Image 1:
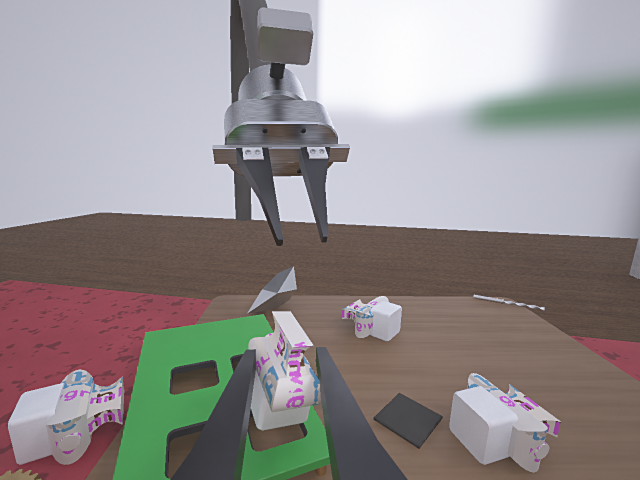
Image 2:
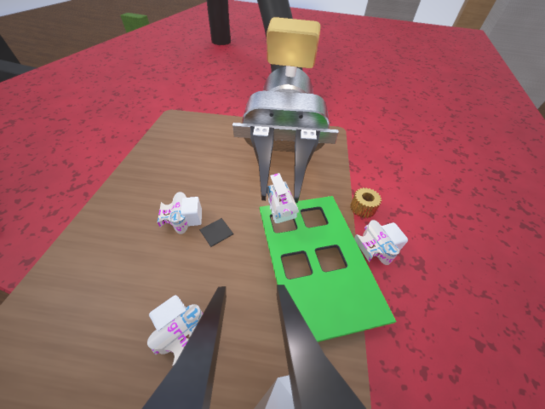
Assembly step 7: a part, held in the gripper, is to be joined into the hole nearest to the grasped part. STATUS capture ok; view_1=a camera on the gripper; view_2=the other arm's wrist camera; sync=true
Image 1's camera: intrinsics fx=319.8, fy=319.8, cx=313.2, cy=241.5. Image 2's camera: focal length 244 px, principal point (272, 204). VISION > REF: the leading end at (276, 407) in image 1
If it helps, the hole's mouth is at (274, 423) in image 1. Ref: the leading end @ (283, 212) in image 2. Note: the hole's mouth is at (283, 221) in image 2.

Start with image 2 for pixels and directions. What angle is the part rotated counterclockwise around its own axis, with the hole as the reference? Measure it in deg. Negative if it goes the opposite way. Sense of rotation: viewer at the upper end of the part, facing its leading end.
2.0

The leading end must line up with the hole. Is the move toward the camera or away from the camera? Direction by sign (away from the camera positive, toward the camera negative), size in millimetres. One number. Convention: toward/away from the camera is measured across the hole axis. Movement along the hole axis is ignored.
-2.8

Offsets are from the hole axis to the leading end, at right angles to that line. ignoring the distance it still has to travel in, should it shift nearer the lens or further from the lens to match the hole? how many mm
nearer the lens, 2.8 mm

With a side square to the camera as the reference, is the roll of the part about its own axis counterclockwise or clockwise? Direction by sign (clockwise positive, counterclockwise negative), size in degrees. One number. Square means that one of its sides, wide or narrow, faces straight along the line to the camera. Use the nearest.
-8.9

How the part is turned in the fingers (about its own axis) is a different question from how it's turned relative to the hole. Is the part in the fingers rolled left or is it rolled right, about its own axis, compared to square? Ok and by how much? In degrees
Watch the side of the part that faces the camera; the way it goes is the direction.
right, 18.6 deg

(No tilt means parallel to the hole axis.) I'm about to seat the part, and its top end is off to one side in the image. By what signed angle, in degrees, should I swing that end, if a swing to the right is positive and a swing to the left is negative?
9.8°

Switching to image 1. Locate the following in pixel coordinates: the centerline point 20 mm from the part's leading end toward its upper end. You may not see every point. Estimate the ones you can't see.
(283, 368)

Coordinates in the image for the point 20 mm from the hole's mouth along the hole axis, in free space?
(274, 385)

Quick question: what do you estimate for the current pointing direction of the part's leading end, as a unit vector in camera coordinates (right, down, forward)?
[-0.19, 0.95, 0.24]

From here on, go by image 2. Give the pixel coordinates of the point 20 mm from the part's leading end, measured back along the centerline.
(281, 199)

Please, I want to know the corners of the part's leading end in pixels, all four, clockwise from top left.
(270, 208), (290, 202), (297, 217), (275, 223)

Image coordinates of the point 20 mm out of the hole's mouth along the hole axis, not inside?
(284, 209)

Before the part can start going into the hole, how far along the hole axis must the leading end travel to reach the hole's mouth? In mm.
11.2 mm

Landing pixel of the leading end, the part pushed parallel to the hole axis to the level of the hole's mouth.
(282, 219)

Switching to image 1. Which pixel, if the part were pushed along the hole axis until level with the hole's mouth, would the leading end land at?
(276, 427)
